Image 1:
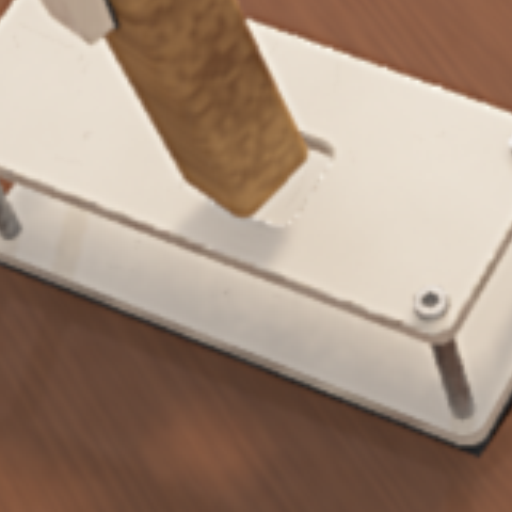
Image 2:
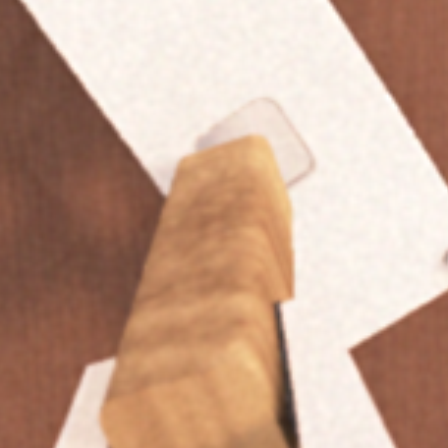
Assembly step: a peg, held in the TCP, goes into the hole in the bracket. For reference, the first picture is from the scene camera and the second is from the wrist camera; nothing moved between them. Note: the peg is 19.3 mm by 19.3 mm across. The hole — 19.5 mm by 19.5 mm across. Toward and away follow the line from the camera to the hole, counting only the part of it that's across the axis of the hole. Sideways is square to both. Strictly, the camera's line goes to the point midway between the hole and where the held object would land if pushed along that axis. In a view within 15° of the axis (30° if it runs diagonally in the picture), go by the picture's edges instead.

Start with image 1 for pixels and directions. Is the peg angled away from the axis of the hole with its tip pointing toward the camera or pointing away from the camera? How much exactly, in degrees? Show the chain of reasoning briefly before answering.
Tip at (245, 163)
50 mm back along its center line: (166, 11)
If it were straight, that would be at (184, 3)
The difference has a component of 1.1 px toward the camera
At about 4.46 px/mm, that's 1.1 / 4.46 = 0.2 mm
Its back end leans asin(0.2 / 50) = 0° that way
So: 0°

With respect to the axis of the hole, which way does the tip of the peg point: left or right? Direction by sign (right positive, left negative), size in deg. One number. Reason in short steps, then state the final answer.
Tip at (245, 163)
50 mm back along its center line: (166, 11)
If it were straight, that would be at (184, 3)
The difference has a component of 20.0 px left
At about 5.86 px/mm, that's 20.0 / 5.86 = 3.4 mm
Its back end leans asin(3.4 / 50) = 4° that way, so its tip points right
So: 4

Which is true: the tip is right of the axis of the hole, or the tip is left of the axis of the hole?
Left

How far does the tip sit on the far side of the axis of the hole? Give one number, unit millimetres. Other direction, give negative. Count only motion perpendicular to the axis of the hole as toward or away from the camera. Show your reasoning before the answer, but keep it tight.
Image 1: tip at (245, 163), hole at (268, 170)
Image 2: tip at (234, 189), hole at (253, 158)
Let g be the gap along the axis, d the offset away from image 1's camera, and s the offset to the right in image 1
s ≈ -3.6 mm
In image 1 it looks 2.9 mm out along the axis: 0.59 g + 0.81 d = 2.9
In image 2 it looks 5.4 mm out along the axis: 0.31 g - 0.91 d + 0.27 s = 5.4
Solving: g = 9.9 mm, d = -3.6 mm
So: -3.6

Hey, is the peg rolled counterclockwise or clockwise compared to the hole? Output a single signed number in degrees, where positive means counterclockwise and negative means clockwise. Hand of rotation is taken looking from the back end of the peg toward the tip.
-14

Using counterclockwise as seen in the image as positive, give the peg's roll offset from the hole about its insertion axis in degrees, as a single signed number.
-14
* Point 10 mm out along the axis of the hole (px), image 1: (257, 141)
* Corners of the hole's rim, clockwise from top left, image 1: (251, 116), (337, 148), (286, 226), (199, 193)
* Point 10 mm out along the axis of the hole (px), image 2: (255, 174)
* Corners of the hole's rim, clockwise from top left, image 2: (187, 146), (267, 94), (319, 170), (240, 220)
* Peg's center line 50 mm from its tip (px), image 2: (220, 300)
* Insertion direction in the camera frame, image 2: [-0.01, -0.32, 0.95]
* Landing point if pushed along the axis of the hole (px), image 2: (233, 172)
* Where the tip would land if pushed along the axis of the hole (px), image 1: (256, 191)
